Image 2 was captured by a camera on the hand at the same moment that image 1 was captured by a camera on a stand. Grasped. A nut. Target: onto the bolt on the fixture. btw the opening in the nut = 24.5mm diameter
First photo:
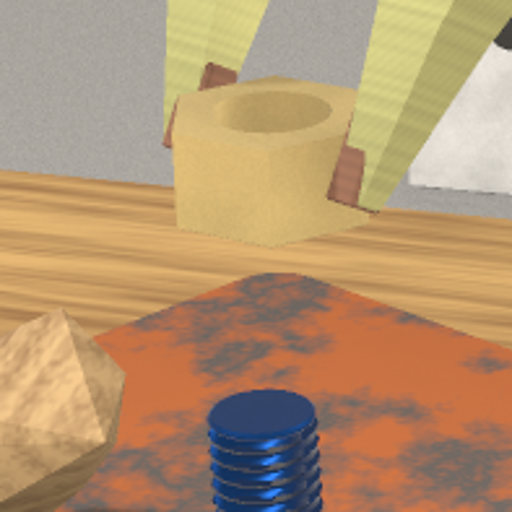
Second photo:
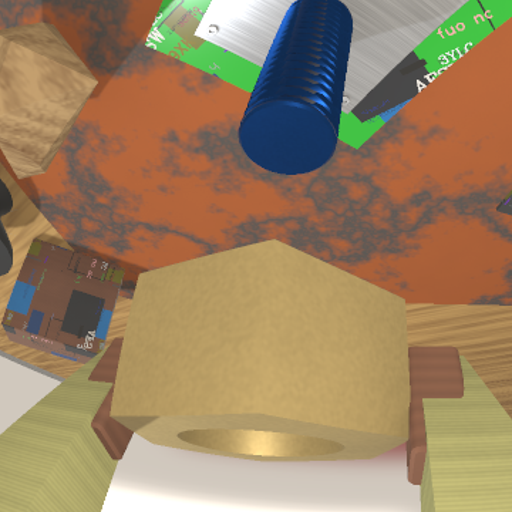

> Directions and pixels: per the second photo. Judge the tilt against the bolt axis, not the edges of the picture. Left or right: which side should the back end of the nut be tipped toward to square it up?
Left
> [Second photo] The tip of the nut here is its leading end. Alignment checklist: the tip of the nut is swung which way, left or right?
left
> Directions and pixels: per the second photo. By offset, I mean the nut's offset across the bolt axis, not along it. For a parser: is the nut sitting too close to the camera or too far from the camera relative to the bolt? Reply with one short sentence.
It is too close to the camera.
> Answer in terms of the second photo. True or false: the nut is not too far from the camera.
True
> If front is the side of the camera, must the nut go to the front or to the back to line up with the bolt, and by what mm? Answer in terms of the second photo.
To the back, 4.8 mm.
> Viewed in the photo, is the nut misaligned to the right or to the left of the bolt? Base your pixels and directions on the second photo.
Right
